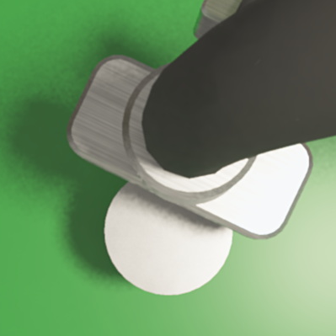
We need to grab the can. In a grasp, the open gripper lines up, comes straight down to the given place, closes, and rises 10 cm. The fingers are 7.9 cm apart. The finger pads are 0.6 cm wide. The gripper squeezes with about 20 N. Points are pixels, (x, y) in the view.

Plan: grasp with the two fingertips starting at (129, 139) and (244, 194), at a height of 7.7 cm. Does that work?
No
